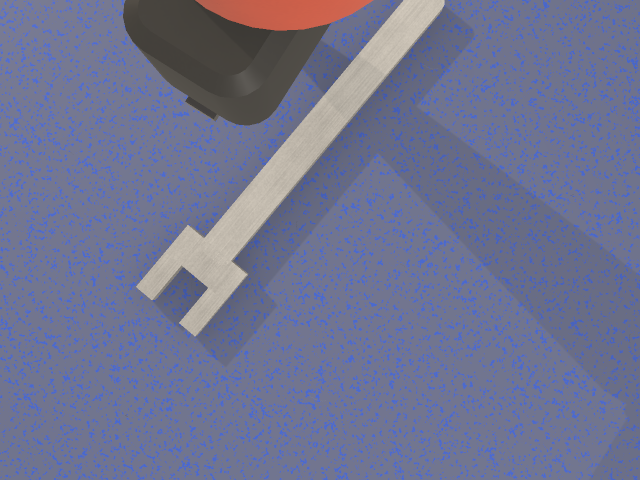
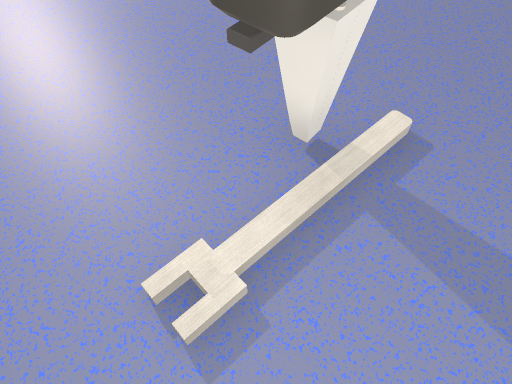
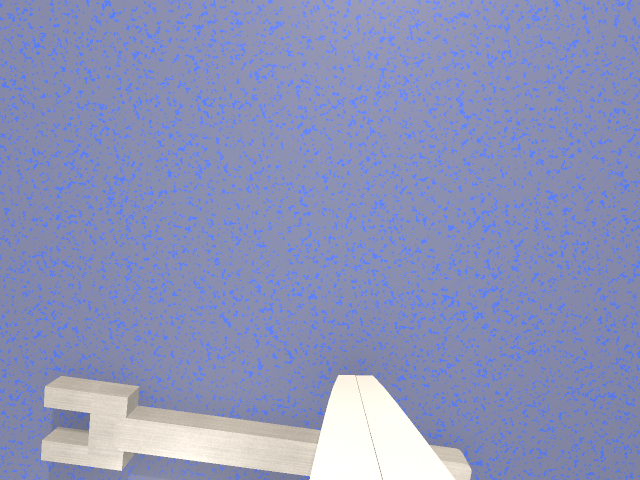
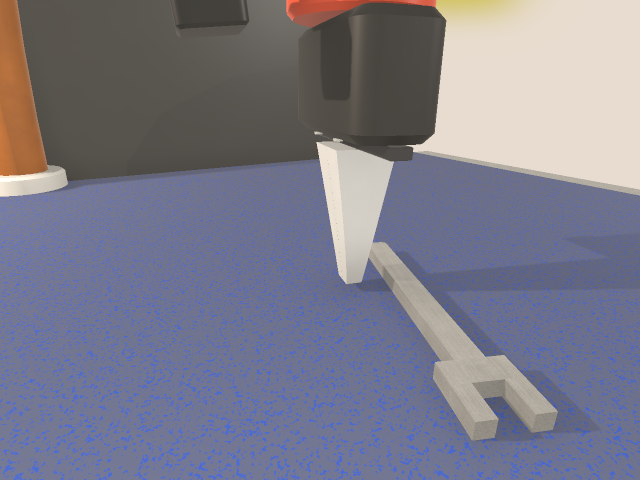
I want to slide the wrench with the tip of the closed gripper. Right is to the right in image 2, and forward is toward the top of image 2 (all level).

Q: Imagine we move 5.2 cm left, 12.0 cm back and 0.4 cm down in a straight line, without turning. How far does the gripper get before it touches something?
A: About 4.6 cm
